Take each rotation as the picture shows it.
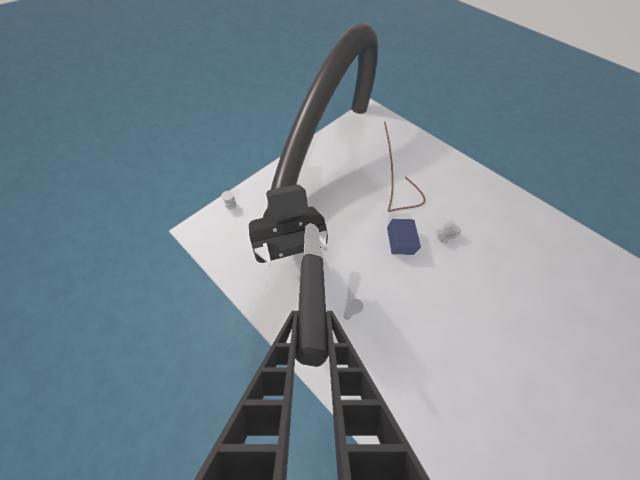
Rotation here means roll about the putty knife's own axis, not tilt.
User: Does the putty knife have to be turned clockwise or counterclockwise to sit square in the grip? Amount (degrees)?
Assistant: Counterclockwise, 17 degrees

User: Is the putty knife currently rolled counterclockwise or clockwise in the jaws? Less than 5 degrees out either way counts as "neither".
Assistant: Clockwise
